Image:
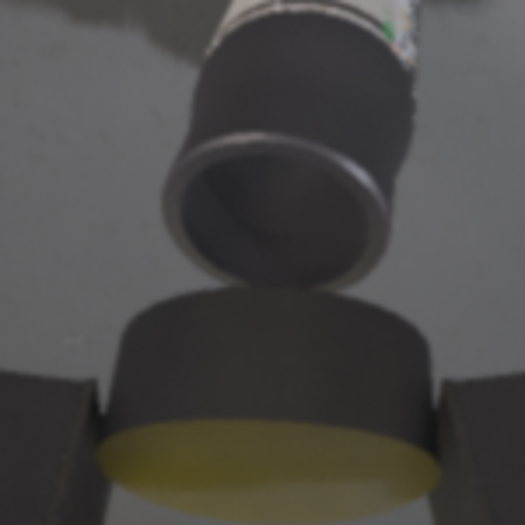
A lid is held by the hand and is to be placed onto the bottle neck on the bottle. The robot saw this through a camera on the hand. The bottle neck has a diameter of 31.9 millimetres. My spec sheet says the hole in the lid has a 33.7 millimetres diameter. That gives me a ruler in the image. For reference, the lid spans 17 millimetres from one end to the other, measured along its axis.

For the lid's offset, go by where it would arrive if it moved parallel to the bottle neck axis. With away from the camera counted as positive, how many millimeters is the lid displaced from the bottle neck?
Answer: 5.4 mm
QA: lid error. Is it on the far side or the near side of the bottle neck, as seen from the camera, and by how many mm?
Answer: Far side, 5.4 mm
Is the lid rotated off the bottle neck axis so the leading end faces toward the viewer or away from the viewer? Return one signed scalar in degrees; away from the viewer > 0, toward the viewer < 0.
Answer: -8
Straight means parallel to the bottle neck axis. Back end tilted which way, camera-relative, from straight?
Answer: Away from the camera.
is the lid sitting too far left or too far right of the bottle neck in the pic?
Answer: too far right
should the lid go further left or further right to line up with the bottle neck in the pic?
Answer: further left
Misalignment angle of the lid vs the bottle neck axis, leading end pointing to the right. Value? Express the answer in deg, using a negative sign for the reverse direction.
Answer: -8
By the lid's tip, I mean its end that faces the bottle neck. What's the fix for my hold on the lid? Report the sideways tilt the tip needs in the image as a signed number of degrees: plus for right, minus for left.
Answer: 8°
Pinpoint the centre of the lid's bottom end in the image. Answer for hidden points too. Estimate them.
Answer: (274, 362)
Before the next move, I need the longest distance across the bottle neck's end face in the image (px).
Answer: 224 px
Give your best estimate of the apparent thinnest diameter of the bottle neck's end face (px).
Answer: 155 px
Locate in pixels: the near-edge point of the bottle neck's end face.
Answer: (291, 144)
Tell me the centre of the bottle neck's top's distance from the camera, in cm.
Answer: 11.6 cm
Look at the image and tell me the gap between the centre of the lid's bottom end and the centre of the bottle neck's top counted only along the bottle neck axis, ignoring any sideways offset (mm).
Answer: 19.2 mm
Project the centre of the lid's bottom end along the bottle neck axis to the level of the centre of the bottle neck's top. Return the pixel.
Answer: (299, 260)
